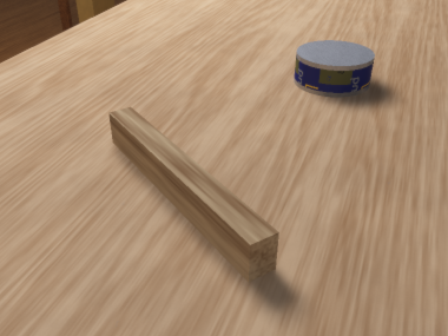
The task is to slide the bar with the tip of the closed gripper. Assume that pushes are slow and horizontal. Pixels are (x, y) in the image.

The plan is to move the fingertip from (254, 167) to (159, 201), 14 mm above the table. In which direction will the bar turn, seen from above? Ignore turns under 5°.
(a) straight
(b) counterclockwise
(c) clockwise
c
